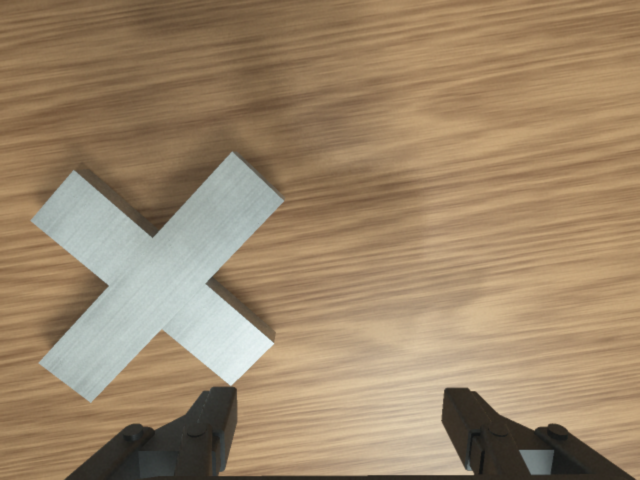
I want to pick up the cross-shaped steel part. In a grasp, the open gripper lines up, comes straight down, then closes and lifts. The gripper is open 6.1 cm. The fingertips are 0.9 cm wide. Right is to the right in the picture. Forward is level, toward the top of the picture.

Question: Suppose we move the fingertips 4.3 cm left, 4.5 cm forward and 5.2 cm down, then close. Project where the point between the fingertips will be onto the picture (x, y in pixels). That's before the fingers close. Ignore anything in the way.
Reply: (221, 225)

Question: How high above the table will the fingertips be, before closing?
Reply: 0.5 cm

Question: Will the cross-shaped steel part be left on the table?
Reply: Yes
